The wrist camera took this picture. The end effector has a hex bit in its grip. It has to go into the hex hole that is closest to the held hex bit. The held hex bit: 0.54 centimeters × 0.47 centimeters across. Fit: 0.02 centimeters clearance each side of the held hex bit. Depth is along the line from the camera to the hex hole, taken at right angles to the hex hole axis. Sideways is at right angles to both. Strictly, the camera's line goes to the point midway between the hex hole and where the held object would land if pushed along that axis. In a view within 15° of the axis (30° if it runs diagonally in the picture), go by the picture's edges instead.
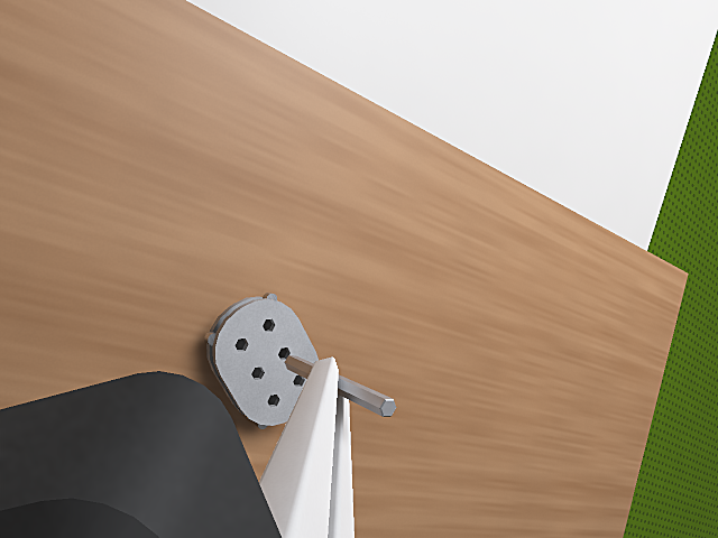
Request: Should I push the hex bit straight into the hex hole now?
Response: No. Swing the hex bit's rear end 3 deg away from the viewer, pivoting on its tip. Turn it 8 deg anticlockwise, as seen from its rear end. Shift the hex bit 2.0 mm toward the bottom of the picture and 2.9 mm away from the viewer. Then slide it straight in.
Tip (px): (291, 362)
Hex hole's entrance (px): (241, 344)
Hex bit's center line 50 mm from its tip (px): (371, 400)
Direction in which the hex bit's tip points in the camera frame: [-0.52, -0.08, 0.85]
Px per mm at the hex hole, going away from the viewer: 2.3
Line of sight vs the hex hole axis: 27 deg
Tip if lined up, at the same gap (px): (294, 370)
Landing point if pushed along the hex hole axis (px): (238, 337)
